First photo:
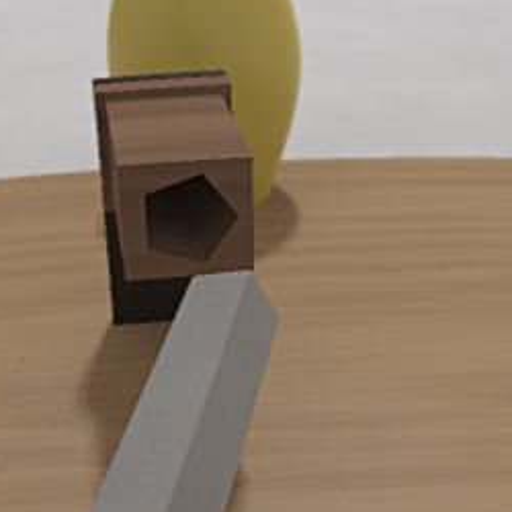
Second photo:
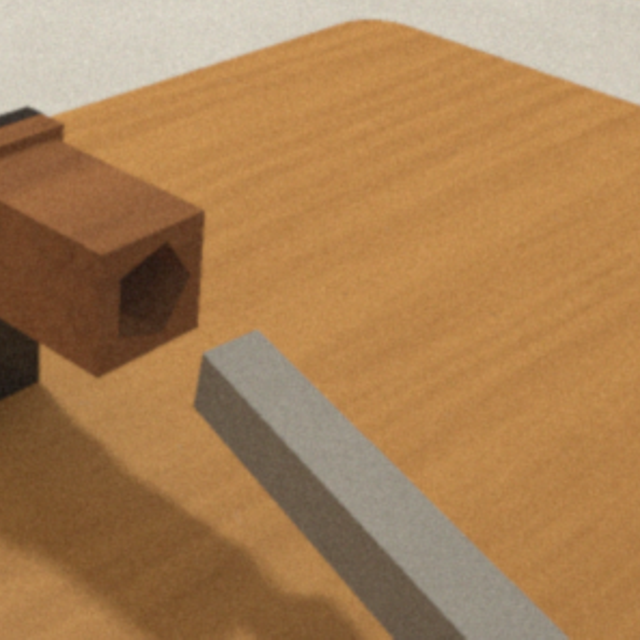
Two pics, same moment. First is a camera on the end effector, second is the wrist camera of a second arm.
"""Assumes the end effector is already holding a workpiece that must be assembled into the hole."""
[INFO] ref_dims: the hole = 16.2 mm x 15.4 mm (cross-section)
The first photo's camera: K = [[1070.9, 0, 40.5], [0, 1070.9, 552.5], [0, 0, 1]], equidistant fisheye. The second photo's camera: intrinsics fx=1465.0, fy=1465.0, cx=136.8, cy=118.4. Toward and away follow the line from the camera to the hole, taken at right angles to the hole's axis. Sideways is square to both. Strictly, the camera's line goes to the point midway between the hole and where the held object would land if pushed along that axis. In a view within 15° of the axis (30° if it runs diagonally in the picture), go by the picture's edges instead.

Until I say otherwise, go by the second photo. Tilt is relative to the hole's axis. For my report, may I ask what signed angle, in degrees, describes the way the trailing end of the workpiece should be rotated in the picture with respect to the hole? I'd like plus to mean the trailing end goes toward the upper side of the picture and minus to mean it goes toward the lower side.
+12°
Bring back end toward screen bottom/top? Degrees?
Toward screen top, 12°
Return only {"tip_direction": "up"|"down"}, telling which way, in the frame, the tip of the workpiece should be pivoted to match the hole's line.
{"tip_direction": "down"}
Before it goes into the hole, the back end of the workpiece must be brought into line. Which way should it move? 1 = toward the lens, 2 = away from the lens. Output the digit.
2
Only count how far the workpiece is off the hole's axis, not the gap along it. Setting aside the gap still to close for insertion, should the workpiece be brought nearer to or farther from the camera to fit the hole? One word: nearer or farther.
nearer
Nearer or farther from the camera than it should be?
farther
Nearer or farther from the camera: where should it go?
nearer
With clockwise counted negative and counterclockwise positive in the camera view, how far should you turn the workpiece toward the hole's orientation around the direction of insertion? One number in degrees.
+6°
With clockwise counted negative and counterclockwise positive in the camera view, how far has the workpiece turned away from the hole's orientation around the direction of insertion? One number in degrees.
-6°
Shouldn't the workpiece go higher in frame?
Yes
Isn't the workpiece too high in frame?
No
